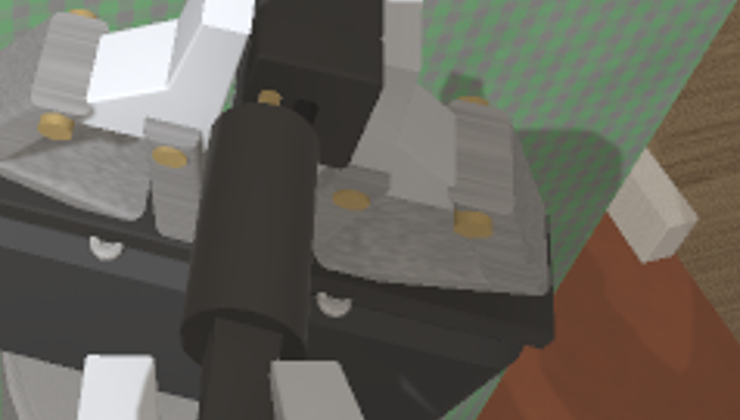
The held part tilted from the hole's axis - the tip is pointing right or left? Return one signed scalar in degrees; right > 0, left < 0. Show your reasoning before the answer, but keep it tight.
Tip at (267, 104)
30 mm back along its center line: (236, 393)
If it were straight, that would be at (241, 395)
The difference has a component of 5.6 px left
At about 12.55 px/mm, that's 5.6 / 12.55 = 0.4 mm
Its back end leans asin(0.4 / 30) = 1° that way, so its tip points right
Answer: 1
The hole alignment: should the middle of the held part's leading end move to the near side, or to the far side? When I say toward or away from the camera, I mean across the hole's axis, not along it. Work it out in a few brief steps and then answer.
Tip at (267, 104), hole at (302, 116)
Gap along the axis ≈ 1.7 mm
Pushed straight in, it lands at (268, 91)
Its miss has a component of 20.5 px to the near side
Scale that way ≈ 6.15 px/mm
Offset = 20.5 / 6.15 = 3.3 mm
Answer: far side
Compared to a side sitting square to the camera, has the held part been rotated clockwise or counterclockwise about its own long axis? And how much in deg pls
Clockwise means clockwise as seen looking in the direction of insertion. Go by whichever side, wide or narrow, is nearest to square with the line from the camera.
7° clockwise
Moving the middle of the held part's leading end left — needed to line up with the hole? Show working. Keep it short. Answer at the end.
Tip at (267, 104), hole at (302, 116)
Gap along the axis ≈ 1.7 mm
Pushed straight in, it lands at (268, 91)
Its miss has a component of 36.0 px left
Scale that way ≈ 9.89 px/mm
Offset = 36.0 / 9.89 = 3.6 mm
Answer: no
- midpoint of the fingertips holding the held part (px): (208, 409)
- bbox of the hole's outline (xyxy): [287, 99, 319, 131]
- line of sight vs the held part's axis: 51°
